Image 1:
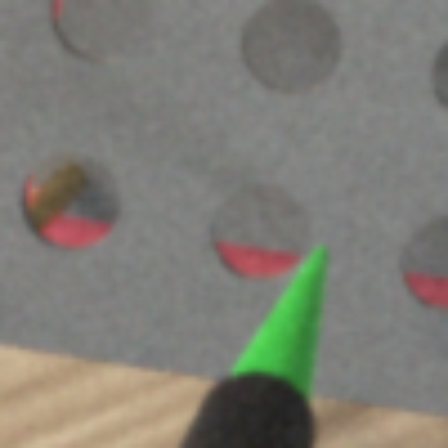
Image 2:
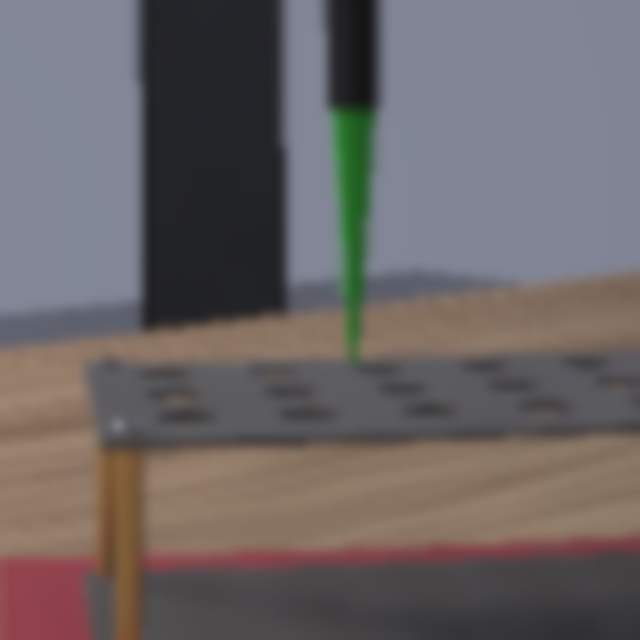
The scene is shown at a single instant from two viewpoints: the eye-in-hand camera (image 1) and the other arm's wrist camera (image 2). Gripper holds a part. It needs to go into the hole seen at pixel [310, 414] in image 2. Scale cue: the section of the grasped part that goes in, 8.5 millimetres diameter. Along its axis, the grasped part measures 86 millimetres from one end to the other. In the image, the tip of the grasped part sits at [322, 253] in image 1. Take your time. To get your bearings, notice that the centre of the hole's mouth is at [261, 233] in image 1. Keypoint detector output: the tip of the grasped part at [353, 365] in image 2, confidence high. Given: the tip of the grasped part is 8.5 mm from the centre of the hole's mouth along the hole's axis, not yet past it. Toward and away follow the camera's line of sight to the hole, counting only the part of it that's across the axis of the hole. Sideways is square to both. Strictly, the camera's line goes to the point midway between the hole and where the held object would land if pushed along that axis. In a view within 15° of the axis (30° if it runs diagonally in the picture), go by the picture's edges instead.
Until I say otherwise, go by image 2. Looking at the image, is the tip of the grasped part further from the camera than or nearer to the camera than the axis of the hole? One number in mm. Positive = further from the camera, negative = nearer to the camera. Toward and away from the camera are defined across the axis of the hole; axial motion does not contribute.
3.3
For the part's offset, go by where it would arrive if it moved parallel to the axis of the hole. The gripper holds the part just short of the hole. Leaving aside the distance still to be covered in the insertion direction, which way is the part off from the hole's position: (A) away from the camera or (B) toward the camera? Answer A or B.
A
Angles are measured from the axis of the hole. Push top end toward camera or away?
toward
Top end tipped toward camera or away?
away
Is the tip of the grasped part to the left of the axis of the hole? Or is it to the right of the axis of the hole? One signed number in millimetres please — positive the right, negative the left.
7.7
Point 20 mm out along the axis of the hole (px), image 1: [229, 294]
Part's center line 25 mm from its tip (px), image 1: [291, 334]
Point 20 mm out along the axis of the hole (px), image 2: [311, 305]
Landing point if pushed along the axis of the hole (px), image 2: [352, 410]
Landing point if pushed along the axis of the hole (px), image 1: [331, 229]
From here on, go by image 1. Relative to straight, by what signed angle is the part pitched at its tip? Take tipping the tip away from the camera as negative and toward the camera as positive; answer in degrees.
-2°
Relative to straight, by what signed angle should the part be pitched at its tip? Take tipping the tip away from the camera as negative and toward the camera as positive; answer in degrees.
+2°
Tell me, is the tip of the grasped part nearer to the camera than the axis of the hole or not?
Yes
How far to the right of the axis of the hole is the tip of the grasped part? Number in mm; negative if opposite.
7.4
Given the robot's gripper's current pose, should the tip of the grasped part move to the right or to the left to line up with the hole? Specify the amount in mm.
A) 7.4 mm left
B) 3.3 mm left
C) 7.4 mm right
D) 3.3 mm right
A
